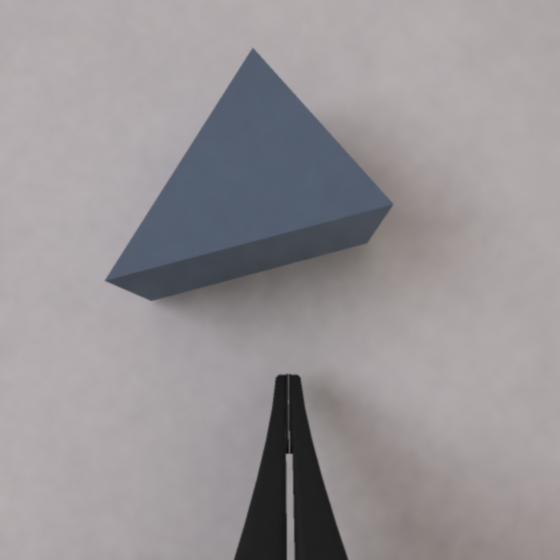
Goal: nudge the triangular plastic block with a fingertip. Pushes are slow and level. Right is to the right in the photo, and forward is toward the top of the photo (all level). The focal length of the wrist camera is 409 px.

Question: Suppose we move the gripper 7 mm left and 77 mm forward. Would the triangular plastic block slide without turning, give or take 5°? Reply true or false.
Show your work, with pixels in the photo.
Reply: The push goes from (288, 377) to (269, 179).
In the photo, it goes mostly up.
The center of mass is at (256, 199). Projected to the push's height, it's at (258, 210).
The push's line passes right of the center of mass.
Pushing up, right of the center of mass, turns it counterclockwise.
Answer: false

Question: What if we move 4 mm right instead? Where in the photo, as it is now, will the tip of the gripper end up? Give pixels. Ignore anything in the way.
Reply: (299, 378)
